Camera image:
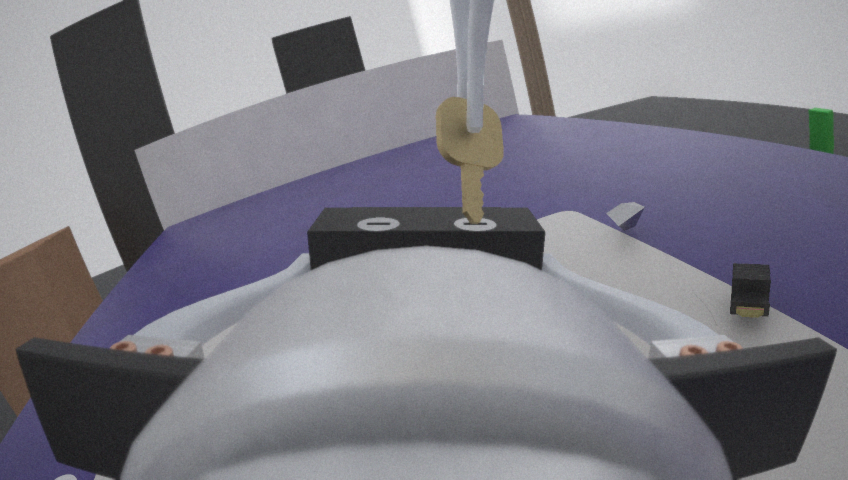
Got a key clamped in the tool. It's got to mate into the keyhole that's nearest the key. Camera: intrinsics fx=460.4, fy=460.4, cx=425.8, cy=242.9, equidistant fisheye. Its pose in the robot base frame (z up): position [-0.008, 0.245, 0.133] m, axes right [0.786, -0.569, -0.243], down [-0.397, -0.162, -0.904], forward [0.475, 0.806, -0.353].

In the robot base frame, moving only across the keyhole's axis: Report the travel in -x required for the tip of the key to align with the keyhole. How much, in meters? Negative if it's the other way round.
-0.0029

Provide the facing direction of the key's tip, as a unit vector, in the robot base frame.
[-0.47, -0.34, -0.81]

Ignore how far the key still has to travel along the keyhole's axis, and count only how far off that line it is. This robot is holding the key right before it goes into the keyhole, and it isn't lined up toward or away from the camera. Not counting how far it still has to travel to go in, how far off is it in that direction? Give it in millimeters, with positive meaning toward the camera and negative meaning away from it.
+4.3 mm

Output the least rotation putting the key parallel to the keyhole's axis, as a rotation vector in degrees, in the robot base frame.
[27, -18, -8]

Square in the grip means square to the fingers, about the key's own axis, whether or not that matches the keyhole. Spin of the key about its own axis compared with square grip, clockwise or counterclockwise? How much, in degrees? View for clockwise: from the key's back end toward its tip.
Counterclockwise, 17 degrees

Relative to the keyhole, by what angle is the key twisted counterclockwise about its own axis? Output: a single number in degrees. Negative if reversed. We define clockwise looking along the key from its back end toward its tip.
27

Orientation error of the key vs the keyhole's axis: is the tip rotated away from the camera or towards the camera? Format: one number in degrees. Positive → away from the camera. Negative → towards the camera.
-33

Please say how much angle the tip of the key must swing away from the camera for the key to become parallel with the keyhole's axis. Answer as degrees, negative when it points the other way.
33

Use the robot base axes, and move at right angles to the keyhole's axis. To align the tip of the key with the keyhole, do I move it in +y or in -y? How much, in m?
+y, 0.0032 m

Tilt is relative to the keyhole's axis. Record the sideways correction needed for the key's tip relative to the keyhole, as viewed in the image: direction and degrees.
Left, 5°
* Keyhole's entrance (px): [475, 224]
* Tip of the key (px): [475, 223]
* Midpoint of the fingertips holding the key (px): [468, 129]
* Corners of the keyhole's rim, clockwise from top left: [463, 222], [486, 222], [487, 225], [463, 225]
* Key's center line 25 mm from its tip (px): [471, 146]
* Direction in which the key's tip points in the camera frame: [0.02, 0.98, -0.21]
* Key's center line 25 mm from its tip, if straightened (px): [477, 139]
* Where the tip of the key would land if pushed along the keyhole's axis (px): [474, 228]
